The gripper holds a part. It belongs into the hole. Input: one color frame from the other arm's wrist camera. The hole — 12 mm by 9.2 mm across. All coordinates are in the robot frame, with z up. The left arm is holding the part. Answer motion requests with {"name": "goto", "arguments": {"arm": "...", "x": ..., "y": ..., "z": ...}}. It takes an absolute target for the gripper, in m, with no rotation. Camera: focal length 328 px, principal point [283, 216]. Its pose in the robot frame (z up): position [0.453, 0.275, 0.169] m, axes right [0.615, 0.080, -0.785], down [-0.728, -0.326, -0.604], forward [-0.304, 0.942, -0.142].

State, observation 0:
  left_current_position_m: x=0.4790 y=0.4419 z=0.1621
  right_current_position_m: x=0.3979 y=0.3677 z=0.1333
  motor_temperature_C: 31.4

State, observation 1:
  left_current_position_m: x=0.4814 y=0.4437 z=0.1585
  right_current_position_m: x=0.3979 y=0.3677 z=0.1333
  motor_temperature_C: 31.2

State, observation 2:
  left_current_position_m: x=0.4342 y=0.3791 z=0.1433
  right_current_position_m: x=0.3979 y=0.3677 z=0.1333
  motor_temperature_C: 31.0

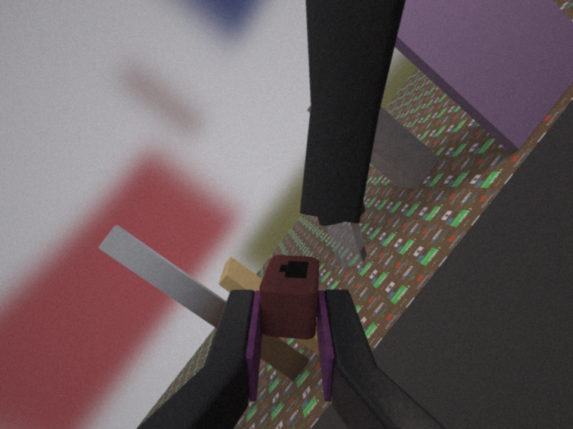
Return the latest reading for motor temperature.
31.0 C

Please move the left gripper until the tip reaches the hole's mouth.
{"name": "goto", "arguments": {"arm": "left", "x": 0.4206, "y": 0.3764, "z": 0.1571}}

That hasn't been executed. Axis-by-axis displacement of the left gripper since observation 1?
x=-0.0472 y=-0.0646 z=-0.0152

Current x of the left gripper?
0.4342 m

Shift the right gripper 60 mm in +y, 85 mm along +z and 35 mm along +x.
{"name": "goto", "arguments": {"arm": "right", "x": 0.4329, "y": 0.4277, "z": 0.2183}}
